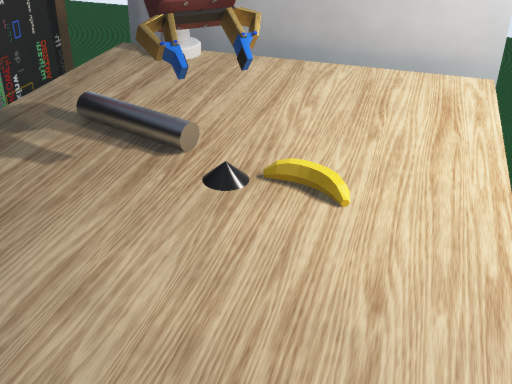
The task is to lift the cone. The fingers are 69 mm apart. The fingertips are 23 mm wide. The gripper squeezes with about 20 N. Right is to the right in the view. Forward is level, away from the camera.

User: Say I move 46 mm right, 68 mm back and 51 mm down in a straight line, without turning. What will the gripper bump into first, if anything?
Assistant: Nothing
